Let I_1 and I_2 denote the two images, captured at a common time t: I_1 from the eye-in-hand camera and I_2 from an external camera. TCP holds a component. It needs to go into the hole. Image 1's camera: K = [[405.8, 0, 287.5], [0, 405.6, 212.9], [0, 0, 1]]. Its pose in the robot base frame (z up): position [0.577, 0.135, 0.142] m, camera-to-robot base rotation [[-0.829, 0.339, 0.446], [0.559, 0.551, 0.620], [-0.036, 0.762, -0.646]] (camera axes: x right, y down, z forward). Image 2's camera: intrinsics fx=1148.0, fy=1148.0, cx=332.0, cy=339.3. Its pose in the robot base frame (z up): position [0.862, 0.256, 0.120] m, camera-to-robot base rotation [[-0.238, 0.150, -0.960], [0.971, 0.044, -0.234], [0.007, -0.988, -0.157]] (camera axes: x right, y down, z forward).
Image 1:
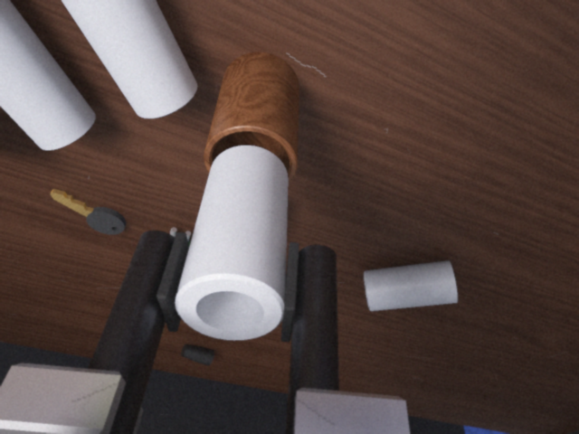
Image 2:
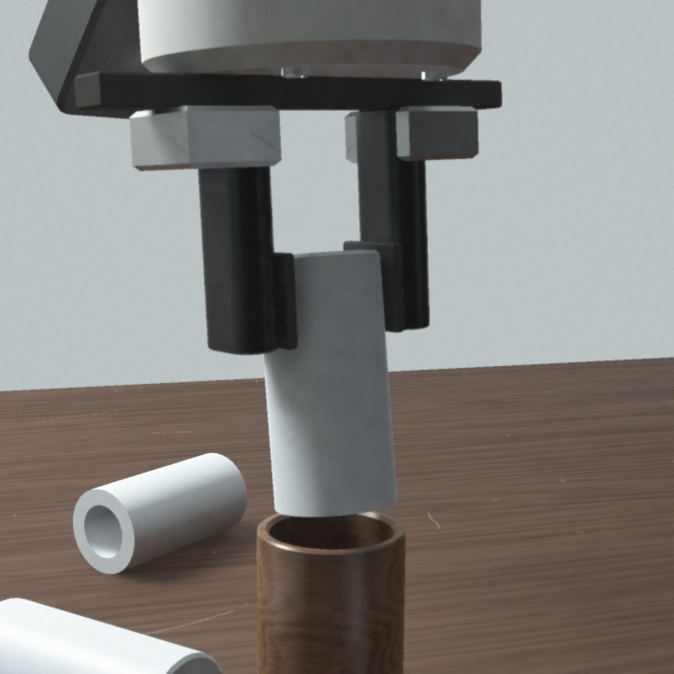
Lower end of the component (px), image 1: x=249, y=178
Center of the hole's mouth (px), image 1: x=250, y=164
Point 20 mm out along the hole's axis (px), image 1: x=244, y=210
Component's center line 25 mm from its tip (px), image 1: x=241, y=232
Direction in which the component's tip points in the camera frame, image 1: [0.01, -0.66, 0.75]
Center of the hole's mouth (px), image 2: x=331, y=527
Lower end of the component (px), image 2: x=336, y=504
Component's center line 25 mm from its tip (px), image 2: x=327, y=382
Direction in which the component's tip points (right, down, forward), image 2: [0.07, 1.00, 0.03]
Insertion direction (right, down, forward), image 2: [-0.01, 0.99, 0.16]
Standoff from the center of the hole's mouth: 5.3 mm
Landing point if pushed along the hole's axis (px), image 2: x=336, y=529
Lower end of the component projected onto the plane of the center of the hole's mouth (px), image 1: x=250, y=167

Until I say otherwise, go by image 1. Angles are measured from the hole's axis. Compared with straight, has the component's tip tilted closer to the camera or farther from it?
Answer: Farther from the camera.

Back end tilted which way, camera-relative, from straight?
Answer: Toward the camera.

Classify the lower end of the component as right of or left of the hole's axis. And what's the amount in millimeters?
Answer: 0.2 mm right

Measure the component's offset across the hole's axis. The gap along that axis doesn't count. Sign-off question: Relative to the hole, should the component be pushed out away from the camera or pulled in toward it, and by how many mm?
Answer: In toward the camera, 1.5 mm

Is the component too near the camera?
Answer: No

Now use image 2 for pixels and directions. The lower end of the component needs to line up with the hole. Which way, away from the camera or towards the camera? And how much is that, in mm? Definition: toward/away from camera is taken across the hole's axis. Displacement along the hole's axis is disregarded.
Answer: 1.2 mm away
